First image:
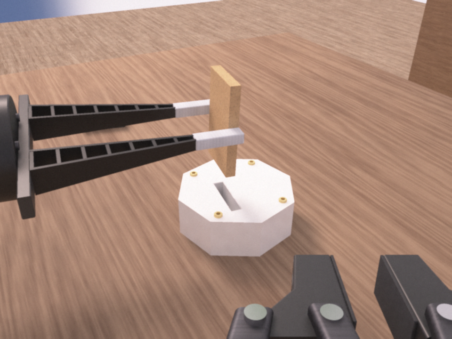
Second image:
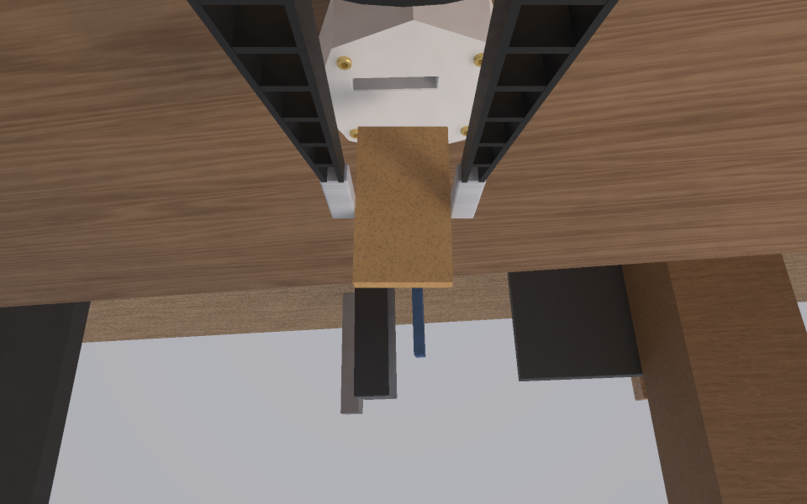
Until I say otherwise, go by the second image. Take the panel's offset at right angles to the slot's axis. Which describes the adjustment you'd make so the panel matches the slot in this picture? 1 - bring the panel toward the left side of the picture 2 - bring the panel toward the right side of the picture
1

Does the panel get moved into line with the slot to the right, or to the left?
left

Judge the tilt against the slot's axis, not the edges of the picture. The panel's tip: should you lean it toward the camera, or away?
away

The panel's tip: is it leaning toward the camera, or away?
toward

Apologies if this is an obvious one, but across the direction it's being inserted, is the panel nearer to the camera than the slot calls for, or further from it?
nearer
